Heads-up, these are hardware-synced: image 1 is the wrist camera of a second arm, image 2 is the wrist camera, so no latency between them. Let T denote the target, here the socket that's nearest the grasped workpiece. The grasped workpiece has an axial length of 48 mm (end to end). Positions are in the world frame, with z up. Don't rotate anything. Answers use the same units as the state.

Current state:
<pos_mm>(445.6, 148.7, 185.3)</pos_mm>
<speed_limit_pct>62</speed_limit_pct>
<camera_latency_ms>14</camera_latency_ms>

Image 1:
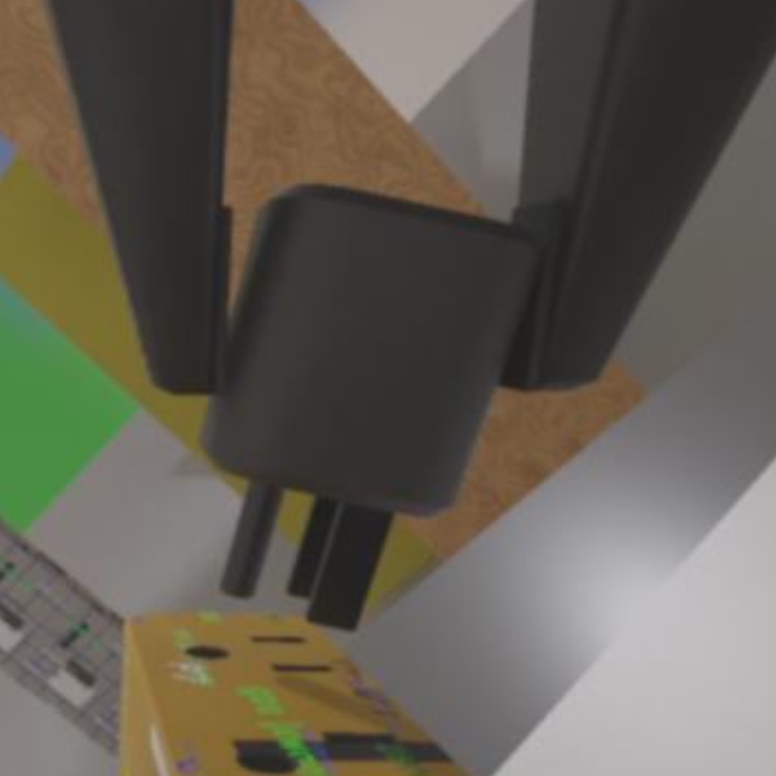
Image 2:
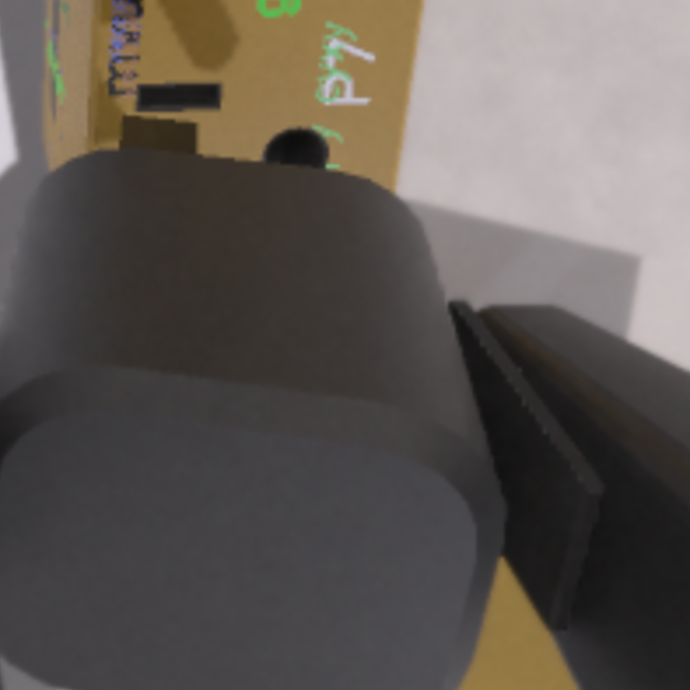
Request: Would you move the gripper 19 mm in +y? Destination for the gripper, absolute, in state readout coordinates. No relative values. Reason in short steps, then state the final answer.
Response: Now at (445.6, 148.7, 185.3)
Move by (0.0, 19.0, 0.0)
x: 445.6 + 0.0 = 445.6
y: 148.7 + 19.0 = 167.7
z: 185.3 + 0.0 = 185.3
Answer: (445.6, 167.7, 185.3)
